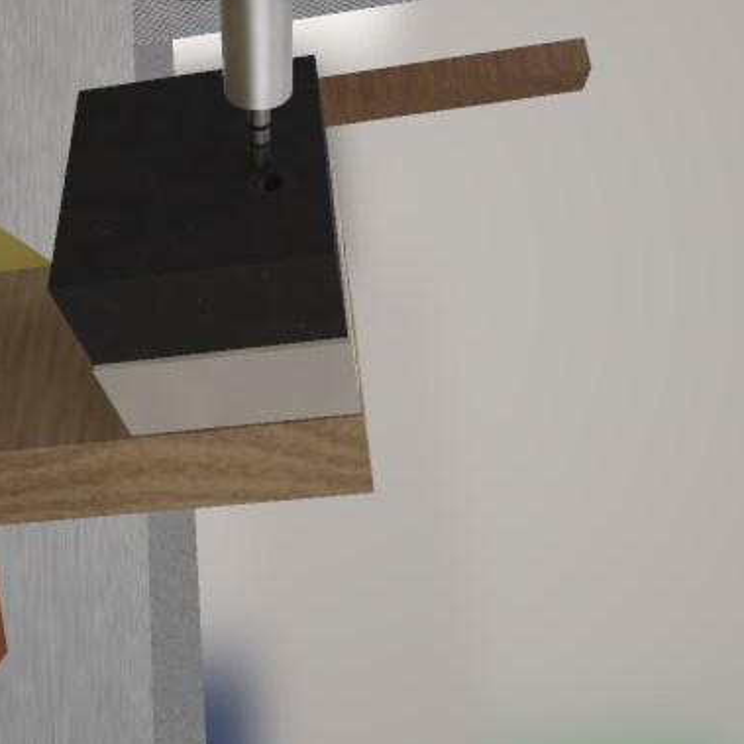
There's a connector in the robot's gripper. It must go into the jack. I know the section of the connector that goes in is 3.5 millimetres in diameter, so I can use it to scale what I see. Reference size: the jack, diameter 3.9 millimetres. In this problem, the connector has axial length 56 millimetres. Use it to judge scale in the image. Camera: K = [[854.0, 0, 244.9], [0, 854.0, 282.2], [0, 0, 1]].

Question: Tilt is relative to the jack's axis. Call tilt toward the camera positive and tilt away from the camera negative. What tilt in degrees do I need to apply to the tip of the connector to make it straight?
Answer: -6°

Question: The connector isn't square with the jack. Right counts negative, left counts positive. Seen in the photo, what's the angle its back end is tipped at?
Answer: -9°

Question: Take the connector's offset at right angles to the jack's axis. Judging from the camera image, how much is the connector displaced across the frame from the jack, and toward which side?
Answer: 1 mm toward the left

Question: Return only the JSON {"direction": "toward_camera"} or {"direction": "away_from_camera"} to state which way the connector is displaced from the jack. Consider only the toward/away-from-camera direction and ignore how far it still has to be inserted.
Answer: {"direction": "away_from_camera"}

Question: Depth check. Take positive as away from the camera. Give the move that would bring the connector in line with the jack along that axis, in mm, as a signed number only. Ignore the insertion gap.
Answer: -4

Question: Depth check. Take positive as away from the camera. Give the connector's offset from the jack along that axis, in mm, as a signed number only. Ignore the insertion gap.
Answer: +4
